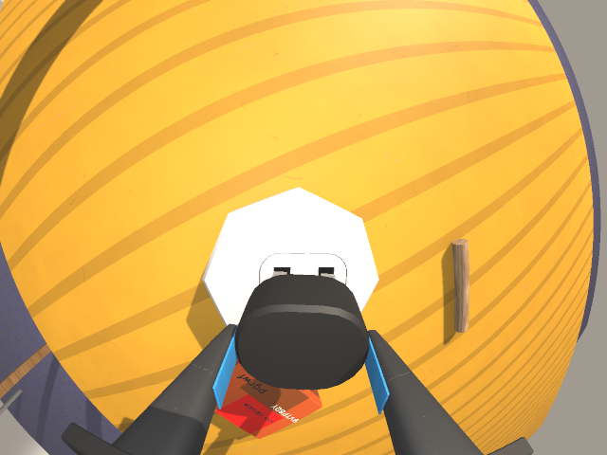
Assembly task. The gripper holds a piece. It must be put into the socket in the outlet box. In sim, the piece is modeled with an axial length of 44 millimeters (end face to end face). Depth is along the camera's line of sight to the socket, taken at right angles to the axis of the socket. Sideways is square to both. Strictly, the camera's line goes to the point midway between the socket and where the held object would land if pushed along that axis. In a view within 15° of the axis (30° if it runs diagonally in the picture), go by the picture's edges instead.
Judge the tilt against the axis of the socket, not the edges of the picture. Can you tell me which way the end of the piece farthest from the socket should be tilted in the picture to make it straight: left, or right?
Right

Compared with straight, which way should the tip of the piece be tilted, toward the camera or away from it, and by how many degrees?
Away from the camera, 2°

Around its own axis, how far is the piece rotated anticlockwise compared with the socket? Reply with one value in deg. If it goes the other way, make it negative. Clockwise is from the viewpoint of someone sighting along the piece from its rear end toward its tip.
+1

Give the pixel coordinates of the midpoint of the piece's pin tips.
[302, 293]

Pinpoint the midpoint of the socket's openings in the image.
[303, 291]

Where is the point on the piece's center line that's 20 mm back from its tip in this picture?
[302, 316]

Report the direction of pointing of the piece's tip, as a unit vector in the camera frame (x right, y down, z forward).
[0.01, -0.23, 0.97]

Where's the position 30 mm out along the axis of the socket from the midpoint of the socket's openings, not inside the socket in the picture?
[315, 319]

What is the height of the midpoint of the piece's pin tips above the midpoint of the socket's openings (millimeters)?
4

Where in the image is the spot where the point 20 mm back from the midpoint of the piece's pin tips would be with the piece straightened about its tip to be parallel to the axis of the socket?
[310, 312]

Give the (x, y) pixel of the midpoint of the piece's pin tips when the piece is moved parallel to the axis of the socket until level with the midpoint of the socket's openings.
[301, 290]

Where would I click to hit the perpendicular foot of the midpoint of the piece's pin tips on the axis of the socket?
[304, 294]
